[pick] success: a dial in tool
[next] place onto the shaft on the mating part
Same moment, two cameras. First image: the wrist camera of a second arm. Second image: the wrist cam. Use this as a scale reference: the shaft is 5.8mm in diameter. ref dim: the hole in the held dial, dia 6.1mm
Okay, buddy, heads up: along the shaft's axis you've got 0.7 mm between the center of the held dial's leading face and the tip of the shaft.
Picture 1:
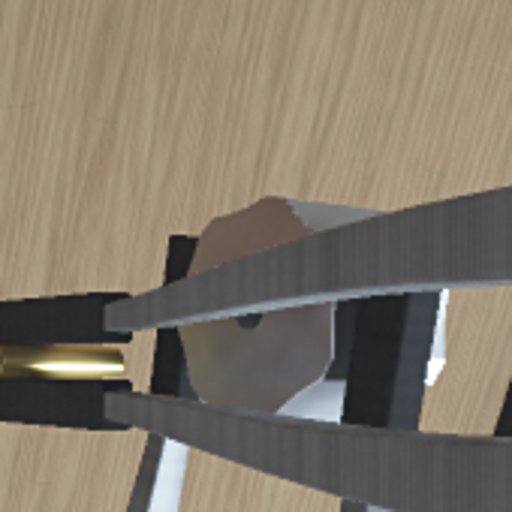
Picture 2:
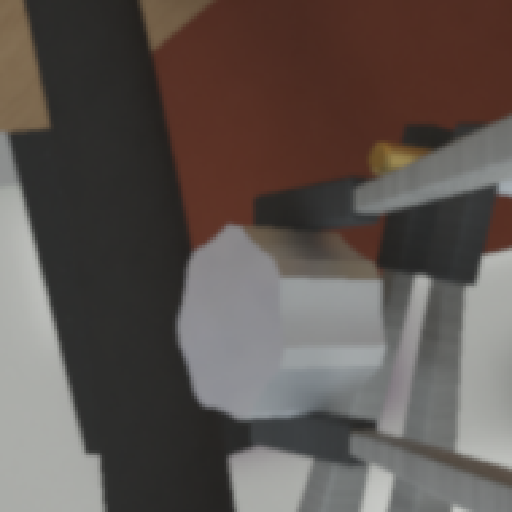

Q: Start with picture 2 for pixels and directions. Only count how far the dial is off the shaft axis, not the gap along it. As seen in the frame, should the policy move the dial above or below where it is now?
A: Above

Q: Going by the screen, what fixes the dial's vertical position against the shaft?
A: Bring it higher

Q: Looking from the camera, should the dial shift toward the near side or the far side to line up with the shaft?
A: Near side

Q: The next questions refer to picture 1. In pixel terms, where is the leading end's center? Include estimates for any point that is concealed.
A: (248, 310)

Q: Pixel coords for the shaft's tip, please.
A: (116, 362)

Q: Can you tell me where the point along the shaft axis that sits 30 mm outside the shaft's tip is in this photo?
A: (239, 365)

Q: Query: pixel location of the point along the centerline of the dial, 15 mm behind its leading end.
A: (318, 315)

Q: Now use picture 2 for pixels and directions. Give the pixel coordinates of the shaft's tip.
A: (377, 158)

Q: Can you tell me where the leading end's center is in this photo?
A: (324, 322)

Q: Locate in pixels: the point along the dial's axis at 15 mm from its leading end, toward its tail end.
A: (263, 322)

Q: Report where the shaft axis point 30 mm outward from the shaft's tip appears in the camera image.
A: (243, 139)

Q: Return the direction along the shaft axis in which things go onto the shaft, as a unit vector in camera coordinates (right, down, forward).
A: [0.86, 0.01, 0.51]

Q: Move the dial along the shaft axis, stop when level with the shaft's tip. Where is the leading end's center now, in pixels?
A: (327, 322)

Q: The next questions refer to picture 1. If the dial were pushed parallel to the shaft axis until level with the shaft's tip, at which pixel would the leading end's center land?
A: (245, 310)

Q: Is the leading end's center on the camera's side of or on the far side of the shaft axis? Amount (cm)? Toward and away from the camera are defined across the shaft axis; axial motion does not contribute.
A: 3.2 cm to the camera's side

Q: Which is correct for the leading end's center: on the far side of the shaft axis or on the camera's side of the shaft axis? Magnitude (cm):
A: 3.2 cm to the camera's side
